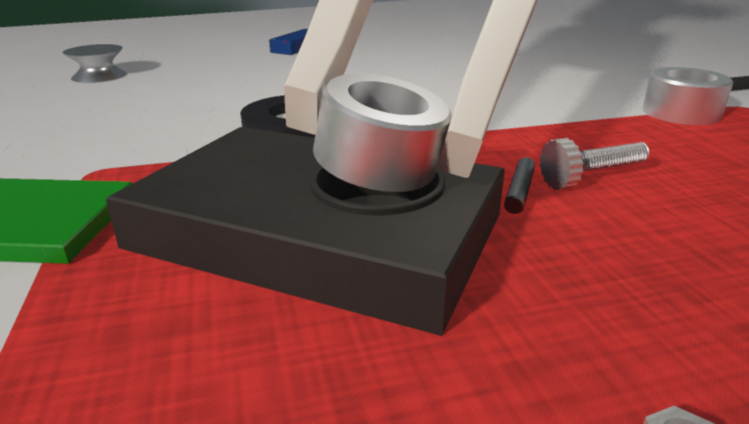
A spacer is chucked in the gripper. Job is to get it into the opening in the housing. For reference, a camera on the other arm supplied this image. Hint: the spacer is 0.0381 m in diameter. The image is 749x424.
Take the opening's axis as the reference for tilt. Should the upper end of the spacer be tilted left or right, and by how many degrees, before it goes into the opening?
Left, 11.6 degrees

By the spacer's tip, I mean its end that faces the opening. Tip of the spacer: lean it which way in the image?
Right

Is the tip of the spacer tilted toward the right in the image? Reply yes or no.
no

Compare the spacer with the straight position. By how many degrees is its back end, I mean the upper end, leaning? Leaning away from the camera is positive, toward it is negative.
-4.4°

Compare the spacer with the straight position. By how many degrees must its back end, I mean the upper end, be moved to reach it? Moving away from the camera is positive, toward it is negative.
+4.4°

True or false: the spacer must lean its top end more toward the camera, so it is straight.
False

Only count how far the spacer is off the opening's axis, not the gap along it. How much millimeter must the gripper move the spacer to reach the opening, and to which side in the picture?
1 mm to the right
